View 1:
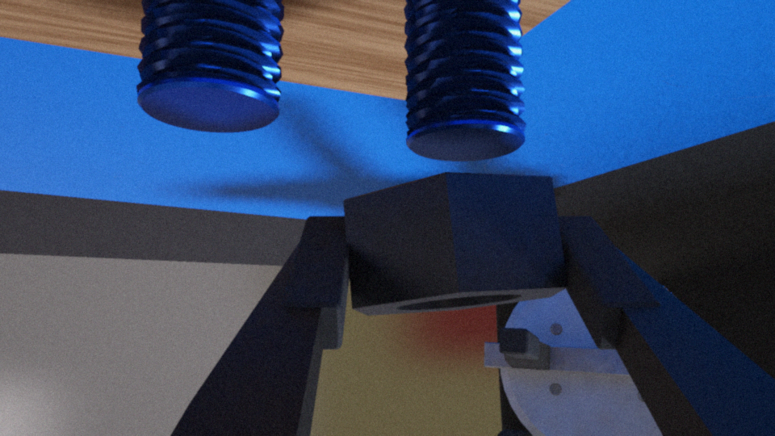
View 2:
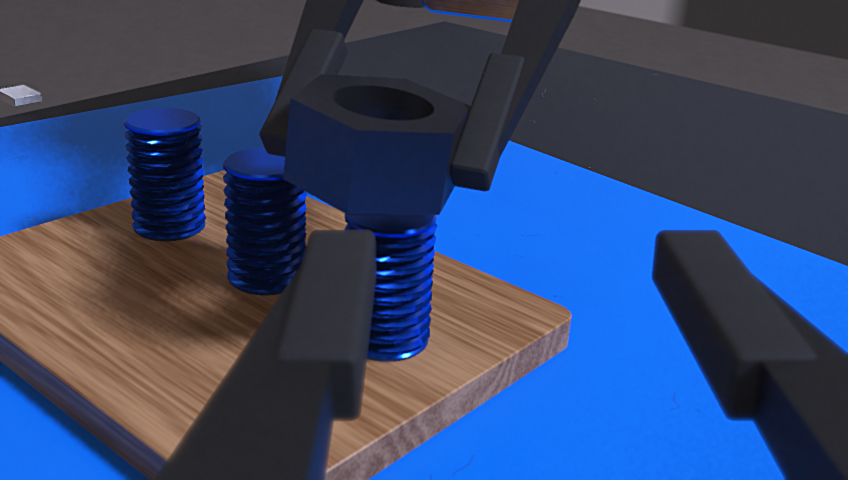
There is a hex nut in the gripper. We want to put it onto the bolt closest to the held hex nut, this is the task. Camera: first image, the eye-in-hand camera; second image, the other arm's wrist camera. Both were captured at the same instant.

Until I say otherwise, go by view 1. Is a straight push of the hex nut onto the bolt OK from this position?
Not yet. Swing the hex nut's back end 5.3° left, pivoting on its leading end. Move the hex nut 3.3 mm right and 3.8 mm toward the camera. Then slide it straight on.
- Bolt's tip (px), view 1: (465, 146)
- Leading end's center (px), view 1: (446, 200)
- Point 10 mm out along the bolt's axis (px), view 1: (466, 206)
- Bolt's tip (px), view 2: (391, 213)
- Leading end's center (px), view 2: (372, 181)
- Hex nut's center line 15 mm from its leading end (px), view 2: (382, 111)
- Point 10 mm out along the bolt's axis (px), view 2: (393, 168)
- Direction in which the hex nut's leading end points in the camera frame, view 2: [-0.15, 0.89, 0.44]
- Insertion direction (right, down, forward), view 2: [-0.05, 0.90, 0.43]
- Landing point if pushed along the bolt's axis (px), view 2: (371, 217)
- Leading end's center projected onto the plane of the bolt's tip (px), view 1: (445, 153)
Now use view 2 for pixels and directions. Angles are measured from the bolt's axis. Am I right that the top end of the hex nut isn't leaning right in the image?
No
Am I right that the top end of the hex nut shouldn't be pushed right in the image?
Yes
